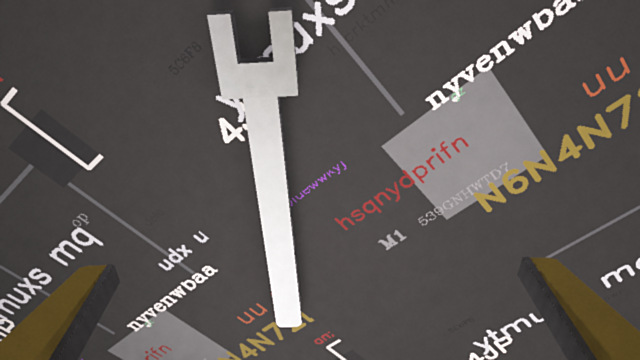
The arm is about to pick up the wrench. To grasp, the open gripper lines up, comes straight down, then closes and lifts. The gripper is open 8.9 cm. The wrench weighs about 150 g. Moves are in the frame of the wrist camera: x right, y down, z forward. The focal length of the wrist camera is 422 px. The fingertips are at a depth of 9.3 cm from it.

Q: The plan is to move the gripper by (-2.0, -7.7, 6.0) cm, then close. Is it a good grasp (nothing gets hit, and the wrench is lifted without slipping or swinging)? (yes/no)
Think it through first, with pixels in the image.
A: Open fingertips: (142, 23) and (386, 20)
Their height above the table: 0.2 cm
Way in: clear.
The fingers overlap it by 0.6 cm from their tips.
Width at the pads: 2.8 cm
Once gripped, the pads press on it head-on.
Weight: about 150 g
Center of mass: (272, 185), 6.9 cm horizontally from the middle of where it's gripped
The pads can hold that.
Answer: yes

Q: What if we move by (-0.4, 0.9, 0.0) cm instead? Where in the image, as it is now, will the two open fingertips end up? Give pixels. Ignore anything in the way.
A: (100, 314) and (502, 307)

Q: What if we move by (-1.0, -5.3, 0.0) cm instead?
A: (72, 33) and (474, 28)

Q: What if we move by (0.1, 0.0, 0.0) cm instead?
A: (121, 272) and (522, 265)

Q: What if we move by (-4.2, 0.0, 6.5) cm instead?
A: (89, 234) and (326, 230)

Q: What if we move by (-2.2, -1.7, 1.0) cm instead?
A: (47, 194) and (409, 188)

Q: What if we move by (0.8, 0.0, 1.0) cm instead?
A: (170, 263) and (532, 256)
